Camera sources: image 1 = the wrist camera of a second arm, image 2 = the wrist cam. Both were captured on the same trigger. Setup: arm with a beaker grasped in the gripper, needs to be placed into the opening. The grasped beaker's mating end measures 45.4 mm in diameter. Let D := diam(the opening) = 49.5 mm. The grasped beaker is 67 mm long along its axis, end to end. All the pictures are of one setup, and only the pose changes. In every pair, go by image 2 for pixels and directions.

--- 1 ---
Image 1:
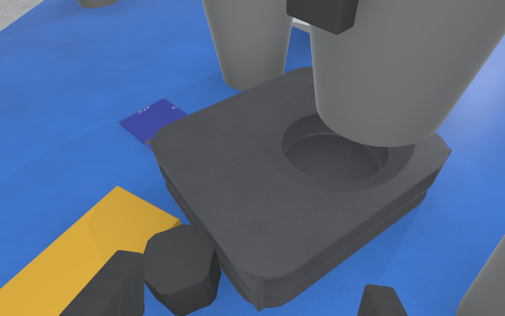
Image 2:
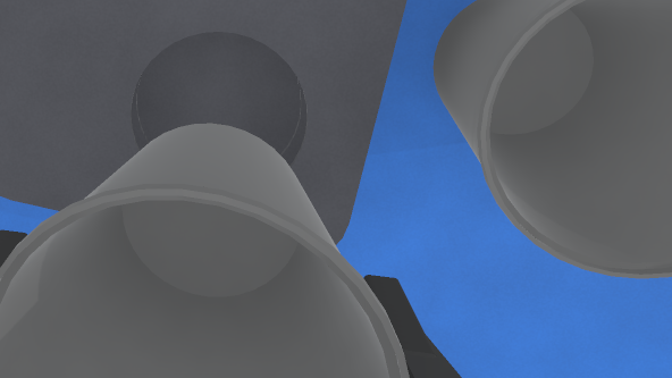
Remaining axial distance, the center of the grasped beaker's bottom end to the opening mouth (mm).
29.5 mm

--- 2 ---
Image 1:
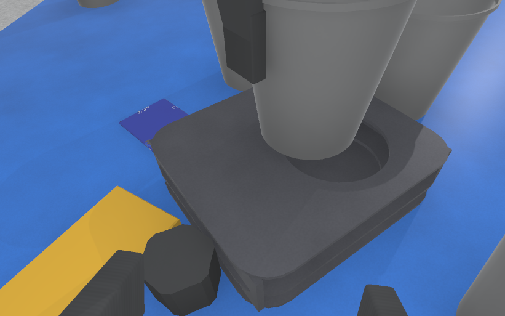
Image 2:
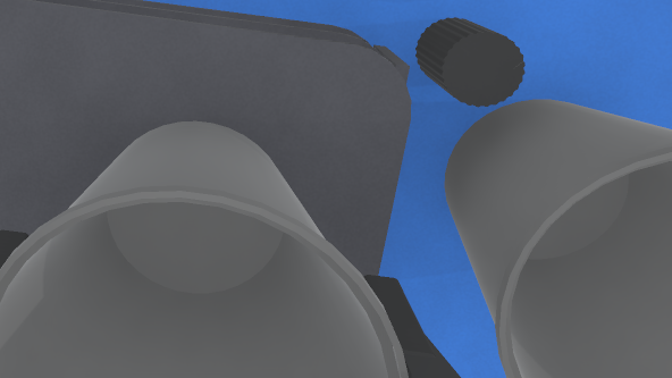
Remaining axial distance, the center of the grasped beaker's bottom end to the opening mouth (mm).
0.6 mm

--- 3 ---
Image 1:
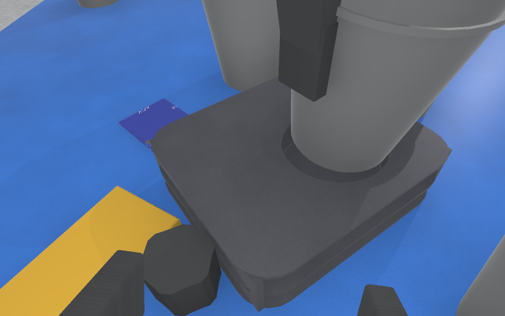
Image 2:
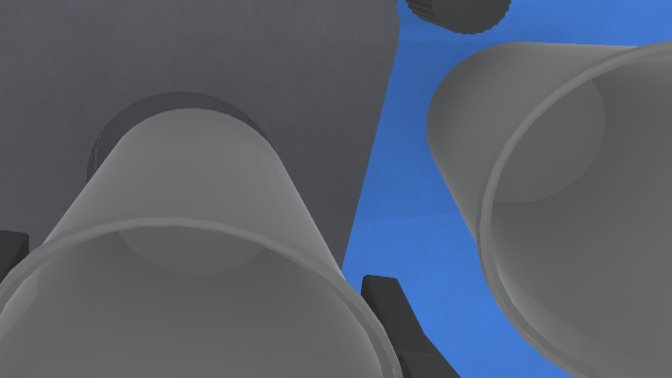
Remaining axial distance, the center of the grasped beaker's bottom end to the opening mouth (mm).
3.5 mm

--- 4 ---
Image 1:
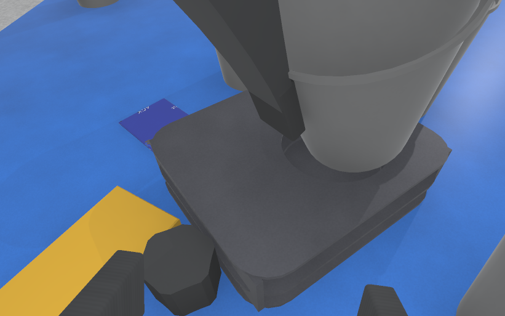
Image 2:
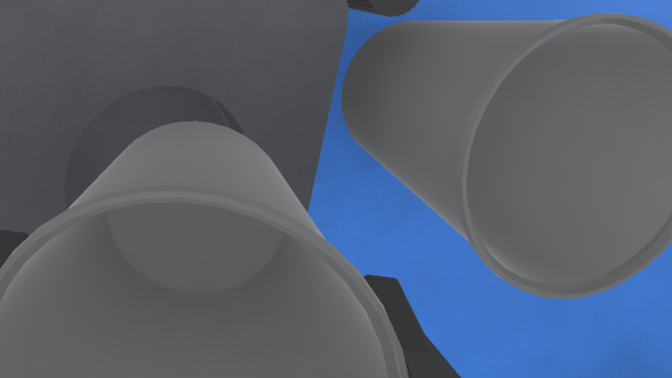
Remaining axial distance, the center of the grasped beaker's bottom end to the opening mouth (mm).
8.0 mm

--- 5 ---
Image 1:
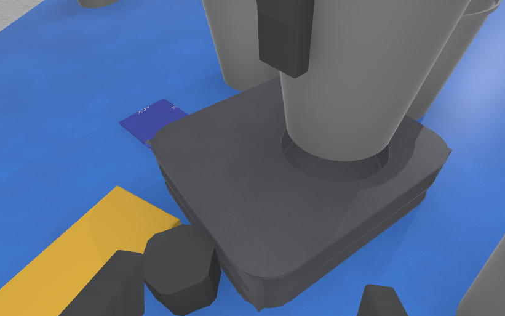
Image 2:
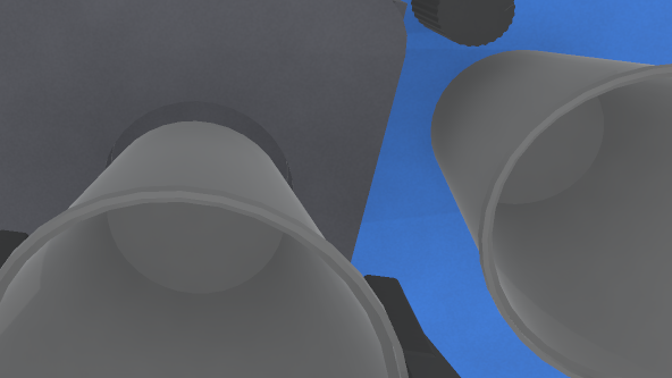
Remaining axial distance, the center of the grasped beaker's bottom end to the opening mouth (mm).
10.4 mm
